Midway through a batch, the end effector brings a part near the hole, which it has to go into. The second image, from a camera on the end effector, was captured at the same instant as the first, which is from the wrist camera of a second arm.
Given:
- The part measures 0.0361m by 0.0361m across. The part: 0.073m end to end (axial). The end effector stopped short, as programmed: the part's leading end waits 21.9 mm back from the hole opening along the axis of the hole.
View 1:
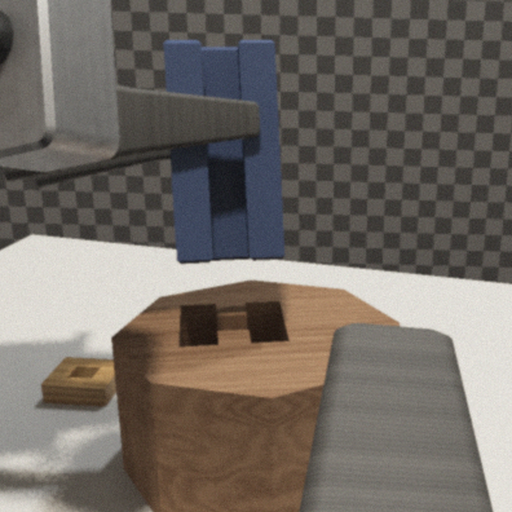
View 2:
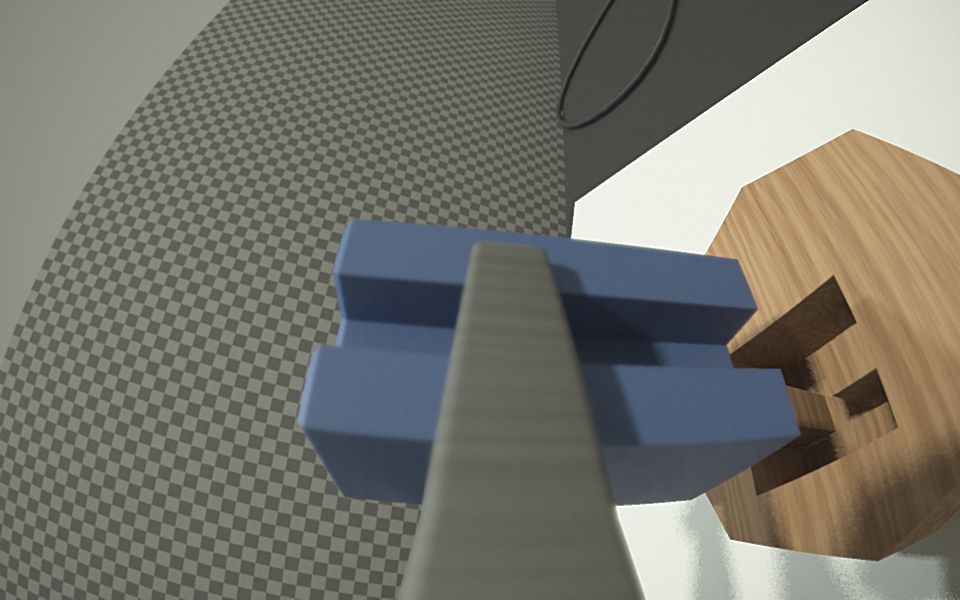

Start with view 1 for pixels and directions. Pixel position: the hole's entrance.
(232, 322)

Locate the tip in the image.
(230, 259)

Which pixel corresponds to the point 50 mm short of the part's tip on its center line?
(222, 117)

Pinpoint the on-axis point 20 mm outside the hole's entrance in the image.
(230, 270)

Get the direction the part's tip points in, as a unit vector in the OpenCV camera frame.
[0.04, 0.99, 0.11]

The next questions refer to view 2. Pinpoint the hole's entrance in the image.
(800, 388)

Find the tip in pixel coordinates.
(723, 388)

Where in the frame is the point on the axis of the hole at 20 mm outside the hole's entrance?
(751, 375)

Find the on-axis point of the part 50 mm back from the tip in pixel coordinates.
(472, 380)

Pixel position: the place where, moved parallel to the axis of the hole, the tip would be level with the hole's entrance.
(779, 400)

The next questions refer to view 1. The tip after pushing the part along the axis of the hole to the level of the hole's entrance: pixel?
(232, 315)

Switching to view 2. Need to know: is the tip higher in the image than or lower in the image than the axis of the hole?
lower

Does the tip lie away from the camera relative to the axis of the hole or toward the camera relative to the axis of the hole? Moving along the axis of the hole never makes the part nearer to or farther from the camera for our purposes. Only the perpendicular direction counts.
away

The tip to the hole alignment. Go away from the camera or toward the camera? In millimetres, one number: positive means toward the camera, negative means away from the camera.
5.0

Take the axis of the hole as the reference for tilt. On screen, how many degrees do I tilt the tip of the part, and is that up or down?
11°, down

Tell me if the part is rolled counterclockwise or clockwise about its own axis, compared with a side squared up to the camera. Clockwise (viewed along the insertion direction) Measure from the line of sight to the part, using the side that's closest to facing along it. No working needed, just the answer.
counterclockwise

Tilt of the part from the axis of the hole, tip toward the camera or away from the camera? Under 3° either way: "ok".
toward

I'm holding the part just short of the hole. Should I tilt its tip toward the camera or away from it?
Away from the camera.
